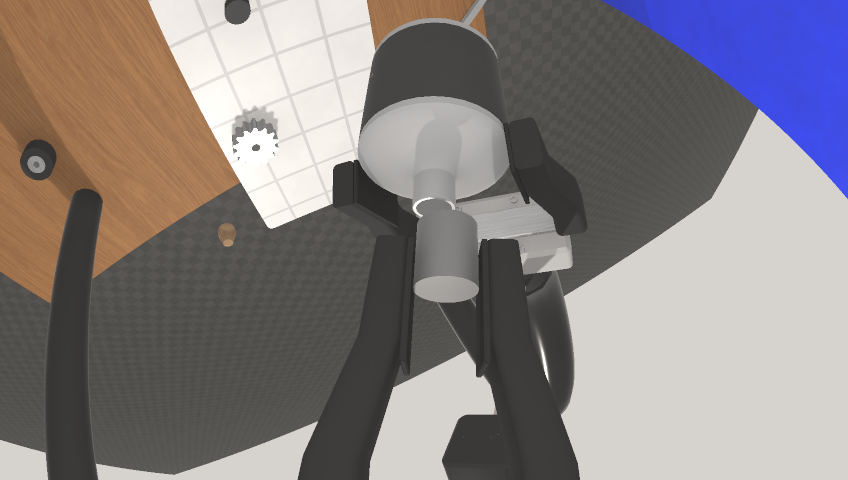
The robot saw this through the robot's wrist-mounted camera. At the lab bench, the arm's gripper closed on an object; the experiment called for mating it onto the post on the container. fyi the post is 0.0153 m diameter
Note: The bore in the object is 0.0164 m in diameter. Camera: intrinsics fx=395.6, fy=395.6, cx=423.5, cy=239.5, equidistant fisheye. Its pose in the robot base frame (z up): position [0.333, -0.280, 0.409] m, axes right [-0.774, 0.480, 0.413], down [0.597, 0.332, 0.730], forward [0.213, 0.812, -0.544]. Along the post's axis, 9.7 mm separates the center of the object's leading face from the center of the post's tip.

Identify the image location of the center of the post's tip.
x=434, y=208
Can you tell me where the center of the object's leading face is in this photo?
x=447, y=226
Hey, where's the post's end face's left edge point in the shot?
x=412, y=208
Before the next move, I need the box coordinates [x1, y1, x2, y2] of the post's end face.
[412, 196, 455, 219]
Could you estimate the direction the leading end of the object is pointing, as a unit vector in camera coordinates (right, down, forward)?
[0.05, -0.86, 0.52]
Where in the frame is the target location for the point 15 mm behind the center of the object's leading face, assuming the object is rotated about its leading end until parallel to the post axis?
x=447, y=268
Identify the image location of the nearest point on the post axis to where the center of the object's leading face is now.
x=433, y=233
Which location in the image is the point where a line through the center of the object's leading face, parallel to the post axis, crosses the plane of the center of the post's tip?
x=447, y=201
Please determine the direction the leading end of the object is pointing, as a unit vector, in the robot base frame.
[-0.44, 0.16, -0.89]
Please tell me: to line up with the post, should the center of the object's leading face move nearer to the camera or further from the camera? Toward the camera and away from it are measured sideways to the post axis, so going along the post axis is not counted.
further
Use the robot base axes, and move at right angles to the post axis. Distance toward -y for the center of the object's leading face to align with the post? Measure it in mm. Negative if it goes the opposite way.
-2.4
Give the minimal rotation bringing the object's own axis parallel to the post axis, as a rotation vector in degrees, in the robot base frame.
[-4, 1, 2]
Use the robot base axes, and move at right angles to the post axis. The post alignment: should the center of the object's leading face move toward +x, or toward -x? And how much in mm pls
+x, 5.6 mm
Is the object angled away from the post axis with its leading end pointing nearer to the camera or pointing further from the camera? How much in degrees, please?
further, 4°
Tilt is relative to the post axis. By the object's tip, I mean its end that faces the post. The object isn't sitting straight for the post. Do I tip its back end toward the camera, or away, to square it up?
Away
